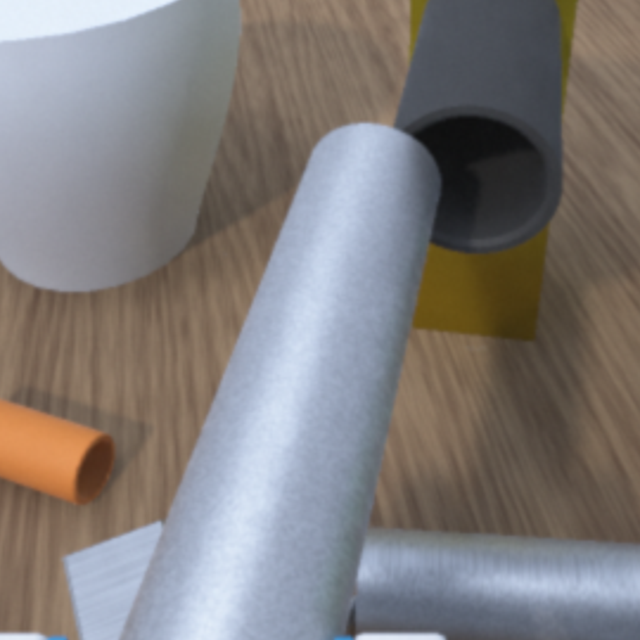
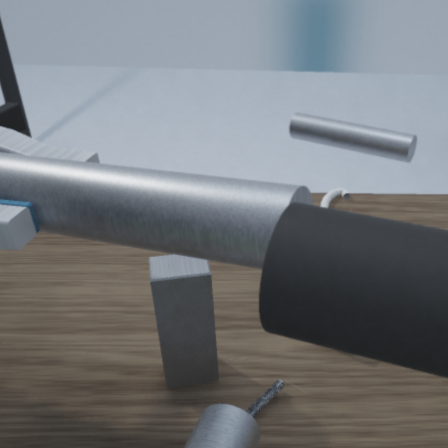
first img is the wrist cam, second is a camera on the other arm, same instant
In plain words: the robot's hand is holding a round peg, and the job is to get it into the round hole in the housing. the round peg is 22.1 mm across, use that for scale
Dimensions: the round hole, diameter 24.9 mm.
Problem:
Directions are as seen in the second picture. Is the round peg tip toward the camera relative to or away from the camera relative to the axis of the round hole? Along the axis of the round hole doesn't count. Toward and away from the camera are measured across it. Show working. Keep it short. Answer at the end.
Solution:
The second picture: tip at (299, 230), round hole at (284, 267)
The first picture: tip at (374, 177), round hole at (470, 183)
Let g be the gap along the axis, d the offset away from the second picture's camera, and s the offset downward in the second picture
s ≈ -9.3 mm
In the second picture it looks -1.6 mm out along the axis: 0.96 g - 0.28 d - 0.01 s = -1.6
In the first picture it looks -15.9 mm across the axis (right is positive): -0.82 d + 0.58 s = -15.9
Solving: g = 2.0 mm, d = 12.8 mm
Answer: away
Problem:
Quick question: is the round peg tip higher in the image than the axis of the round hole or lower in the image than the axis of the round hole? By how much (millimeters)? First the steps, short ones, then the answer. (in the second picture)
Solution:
Tip at (299, 230), round hole at (284, 267)
Gap along the axis ≈ 2.0 mm
Pushed straight in, it lands at (306, 232)
Its miss has a component of 39.5 px up in the image
Scale that way ≈ 4.25 px/mm
Offset = 39.5 / 4.25 = 9.3 mm
Answer: higher, 9.3 mm
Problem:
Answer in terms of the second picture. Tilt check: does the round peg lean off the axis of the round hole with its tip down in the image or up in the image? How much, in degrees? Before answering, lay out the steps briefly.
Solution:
Tip at (299, 230)
50 mm back along its center line: (132, 207)
If it were straight, that would be at (125, 196)
The difference has a component of 9.1 px down in the image
At about 3.64 px/mm, that's 9.1 / 3.64 = 2.5 mm
Its rear end leans asin(2.5 / 50) = 3° that way, so its tip points up in the image
Answer: up, 3 deg
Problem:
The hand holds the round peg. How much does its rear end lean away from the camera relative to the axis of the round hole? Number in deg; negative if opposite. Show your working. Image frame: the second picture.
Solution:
Tip at (299, 230)
50 mm back along its center line: (132, 207)
If it were straight, that would be at (125, 196)
The difference has a component of 7.9 px away from the camera
At about 2.15 px/mm, that's 7.9 / 2.15 = 3.7 mm
Its rear end leans asin(3.7 / 50) = 4° that way, so its tip points toward the camera
Answer: +4
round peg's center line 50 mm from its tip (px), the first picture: (297, 429)
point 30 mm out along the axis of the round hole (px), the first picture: (455, 306)
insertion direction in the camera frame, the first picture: [0.17, -0.56, 0.81]
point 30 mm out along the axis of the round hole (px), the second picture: (166, 242)
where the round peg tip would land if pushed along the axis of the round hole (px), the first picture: (376, 170)
